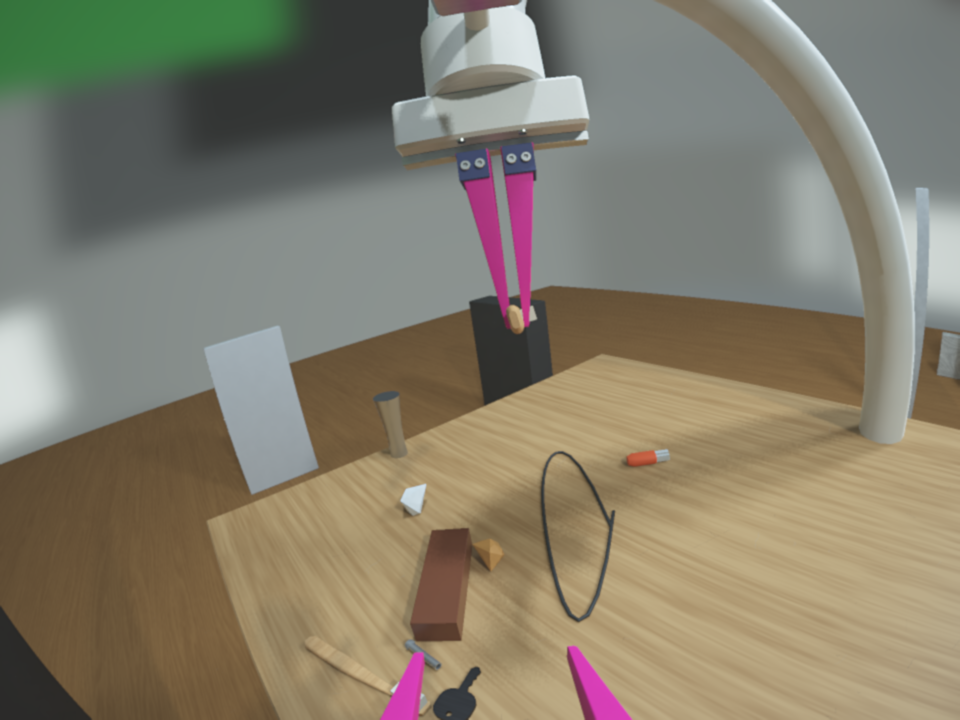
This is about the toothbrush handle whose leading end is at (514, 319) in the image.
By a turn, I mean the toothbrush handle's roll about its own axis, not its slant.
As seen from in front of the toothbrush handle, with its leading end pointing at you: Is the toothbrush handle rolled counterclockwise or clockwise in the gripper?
counterclockwise
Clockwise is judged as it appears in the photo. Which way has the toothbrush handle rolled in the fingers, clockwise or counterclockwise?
counterclockwise
